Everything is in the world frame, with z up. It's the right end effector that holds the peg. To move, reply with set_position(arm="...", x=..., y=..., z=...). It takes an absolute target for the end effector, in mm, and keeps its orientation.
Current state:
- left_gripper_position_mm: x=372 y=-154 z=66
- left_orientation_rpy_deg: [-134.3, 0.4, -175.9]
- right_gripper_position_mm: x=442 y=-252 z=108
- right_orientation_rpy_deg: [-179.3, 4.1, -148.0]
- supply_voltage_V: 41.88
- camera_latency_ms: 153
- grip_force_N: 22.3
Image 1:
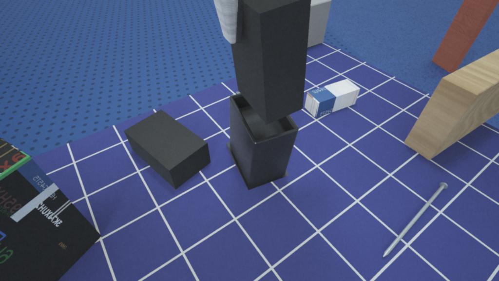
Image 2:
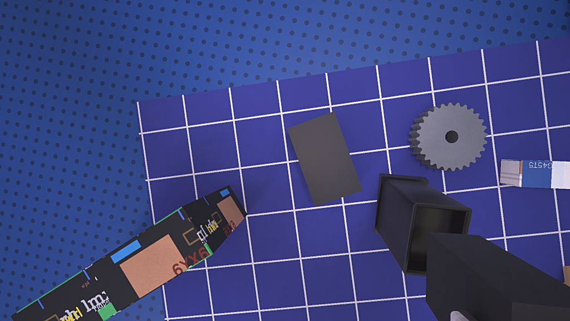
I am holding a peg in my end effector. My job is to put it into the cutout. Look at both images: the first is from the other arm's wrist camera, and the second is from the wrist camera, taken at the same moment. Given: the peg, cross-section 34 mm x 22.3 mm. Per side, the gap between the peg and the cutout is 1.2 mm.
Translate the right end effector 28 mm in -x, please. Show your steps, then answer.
Now at x=442 y=-252 z=108
Move by x=-28 y=0 z=0
x: 442 - 28 = 414
y: -252 + 0 = -252
z: 108 + 0 = 108
Answer: set_position(arm="right", x=414, y=-252, z=108)
